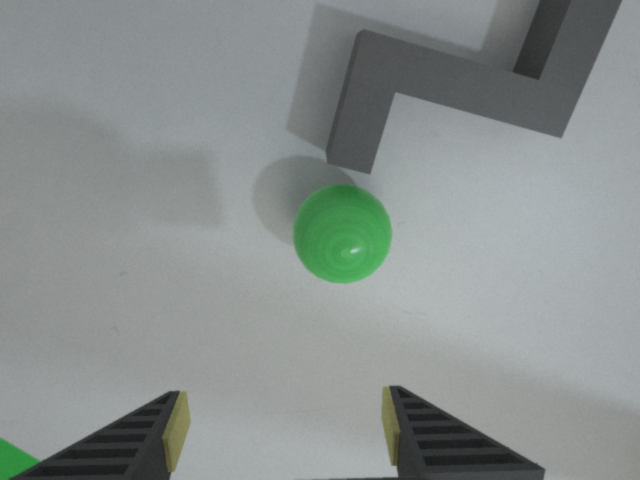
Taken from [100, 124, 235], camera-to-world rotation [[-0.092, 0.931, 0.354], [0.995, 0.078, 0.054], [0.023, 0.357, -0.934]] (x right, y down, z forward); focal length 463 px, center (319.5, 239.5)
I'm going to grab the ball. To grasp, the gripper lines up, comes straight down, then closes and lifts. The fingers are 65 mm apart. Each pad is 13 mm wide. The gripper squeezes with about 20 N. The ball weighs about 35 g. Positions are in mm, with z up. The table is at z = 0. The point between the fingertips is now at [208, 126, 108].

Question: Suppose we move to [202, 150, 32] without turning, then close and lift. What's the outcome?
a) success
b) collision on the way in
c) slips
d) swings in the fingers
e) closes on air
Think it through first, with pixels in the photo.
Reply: Open fingertips: [276, 290] and [409, 288]
Their height above the table: 32 mm
Way in: clear.
The fingers overlap it by 6 mm from their tips.
They meet a corner or a slope.
That's too steep for friction to hold.
Answer: c

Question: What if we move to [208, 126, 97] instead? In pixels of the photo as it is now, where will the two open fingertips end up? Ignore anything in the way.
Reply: [196, 385] and [377, 380]

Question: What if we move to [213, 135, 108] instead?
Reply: [215, 420] and [405, 415]
